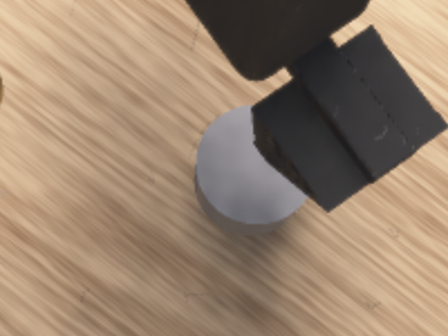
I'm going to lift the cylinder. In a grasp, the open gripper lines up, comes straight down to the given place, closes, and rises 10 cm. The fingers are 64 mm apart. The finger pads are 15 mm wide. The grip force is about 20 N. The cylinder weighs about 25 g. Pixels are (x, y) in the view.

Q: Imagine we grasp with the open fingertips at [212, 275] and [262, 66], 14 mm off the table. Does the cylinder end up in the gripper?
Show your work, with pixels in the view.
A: Way in: clear.
The fingers overlap it by 17 mm from their tips.
Width at the pads: 33 mm
Once gripped, the pads press on it head-on.
Weight: about 25 g
Center of mass: [252, 172], 4 mm horizontally from the middle of where it's gripped
The pads can hold that.
Answer: Yes.
